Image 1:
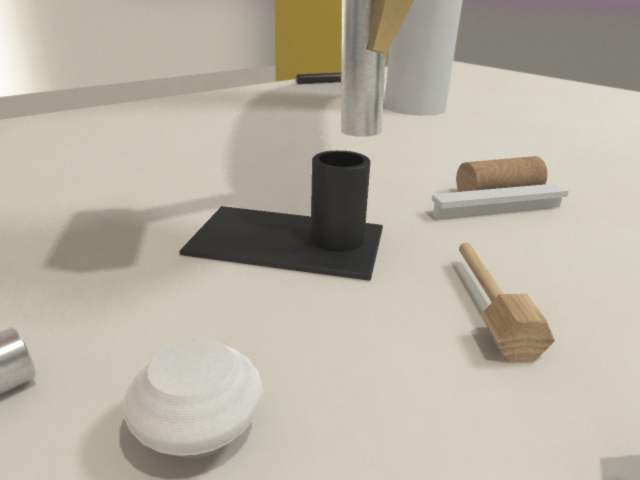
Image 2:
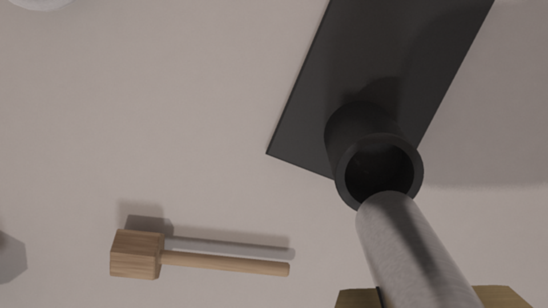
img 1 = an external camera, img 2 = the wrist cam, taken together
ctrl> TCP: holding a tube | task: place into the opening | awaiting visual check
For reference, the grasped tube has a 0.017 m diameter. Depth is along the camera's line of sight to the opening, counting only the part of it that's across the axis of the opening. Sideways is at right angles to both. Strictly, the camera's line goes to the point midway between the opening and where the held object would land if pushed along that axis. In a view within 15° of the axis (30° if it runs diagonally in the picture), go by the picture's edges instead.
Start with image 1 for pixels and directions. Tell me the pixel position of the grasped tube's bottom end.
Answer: (361, 130)
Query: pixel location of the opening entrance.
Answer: (341, 159)
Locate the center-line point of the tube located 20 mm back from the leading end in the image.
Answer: (362, 81)
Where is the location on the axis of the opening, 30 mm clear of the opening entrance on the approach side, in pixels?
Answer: (345, 86)
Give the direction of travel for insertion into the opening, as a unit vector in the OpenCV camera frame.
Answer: [-0.03, 0.88, 0.47]
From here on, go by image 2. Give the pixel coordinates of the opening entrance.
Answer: (379, 175)
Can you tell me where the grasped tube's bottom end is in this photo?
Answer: (387, 221)
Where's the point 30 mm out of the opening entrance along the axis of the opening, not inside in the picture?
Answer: (403, 226)
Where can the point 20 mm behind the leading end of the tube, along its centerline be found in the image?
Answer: (406, 259)
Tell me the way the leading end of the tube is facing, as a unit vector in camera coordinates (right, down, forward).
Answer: [0.01, -0.29, 0.96]
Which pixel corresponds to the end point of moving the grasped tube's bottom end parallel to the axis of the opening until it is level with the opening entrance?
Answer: (379, 202)
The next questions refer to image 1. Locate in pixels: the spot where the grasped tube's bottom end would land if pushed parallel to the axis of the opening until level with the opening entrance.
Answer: (359, 158)
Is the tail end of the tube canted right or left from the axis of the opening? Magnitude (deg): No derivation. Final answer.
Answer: 2° left
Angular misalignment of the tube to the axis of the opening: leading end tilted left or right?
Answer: Right
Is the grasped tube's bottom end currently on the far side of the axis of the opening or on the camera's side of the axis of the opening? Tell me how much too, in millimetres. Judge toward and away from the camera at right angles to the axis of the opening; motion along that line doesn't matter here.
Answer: 3 mm to the far side
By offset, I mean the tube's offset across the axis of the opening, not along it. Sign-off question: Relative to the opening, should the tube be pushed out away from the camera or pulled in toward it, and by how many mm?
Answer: In toward the camera, 3 mm
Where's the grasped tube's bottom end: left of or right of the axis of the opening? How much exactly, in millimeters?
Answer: 8 mm right
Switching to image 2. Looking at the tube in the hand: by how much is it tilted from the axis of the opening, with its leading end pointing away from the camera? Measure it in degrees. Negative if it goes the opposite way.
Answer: 2
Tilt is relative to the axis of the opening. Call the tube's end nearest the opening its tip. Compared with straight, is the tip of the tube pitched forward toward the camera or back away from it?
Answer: The tip is pitched back away from the camera.
